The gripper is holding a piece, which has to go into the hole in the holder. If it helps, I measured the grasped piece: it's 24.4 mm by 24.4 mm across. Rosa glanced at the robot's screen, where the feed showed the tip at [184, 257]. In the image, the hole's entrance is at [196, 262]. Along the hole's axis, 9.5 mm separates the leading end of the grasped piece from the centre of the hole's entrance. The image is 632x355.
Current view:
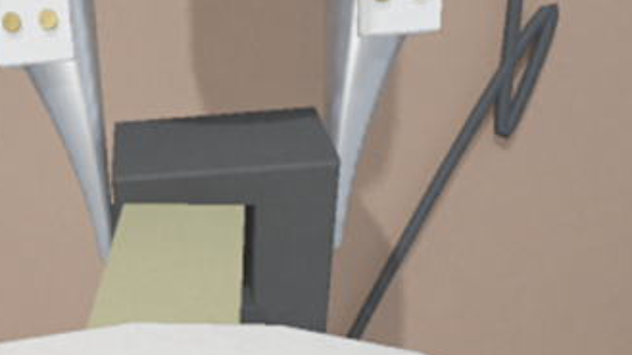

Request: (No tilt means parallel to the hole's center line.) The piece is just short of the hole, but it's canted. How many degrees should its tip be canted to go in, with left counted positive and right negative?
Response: +7.2°
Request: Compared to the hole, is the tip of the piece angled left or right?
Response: Right.
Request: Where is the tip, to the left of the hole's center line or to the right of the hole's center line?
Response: Left
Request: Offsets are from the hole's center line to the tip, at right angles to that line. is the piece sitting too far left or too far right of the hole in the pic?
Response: too far left
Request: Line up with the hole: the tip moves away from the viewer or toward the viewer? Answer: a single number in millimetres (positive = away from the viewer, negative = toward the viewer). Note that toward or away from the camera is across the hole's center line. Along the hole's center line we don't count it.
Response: 7
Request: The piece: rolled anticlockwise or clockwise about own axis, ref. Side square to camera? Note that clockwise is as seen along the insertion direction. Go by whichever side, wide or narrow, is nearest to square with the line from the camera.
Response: Anticlockwise
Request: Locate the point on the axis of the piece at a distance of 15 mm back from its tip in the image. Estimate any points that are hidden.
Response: [178, 296]
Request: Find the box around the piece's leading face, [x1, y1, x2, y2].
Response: [123, 204, 244, 306]
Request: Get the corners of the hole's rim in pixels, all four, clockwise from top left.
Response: [133, 214], [254, 205], [253, 306], [143, 314]
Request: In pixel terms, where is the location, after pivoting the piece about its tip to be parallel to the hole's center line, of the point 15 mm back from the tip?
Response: [187, 295]
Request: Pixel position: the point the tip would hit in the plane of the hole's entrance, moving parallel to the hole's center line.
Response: [182, 235]
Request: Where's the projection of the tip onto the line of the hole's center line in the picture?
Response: [198, 285]
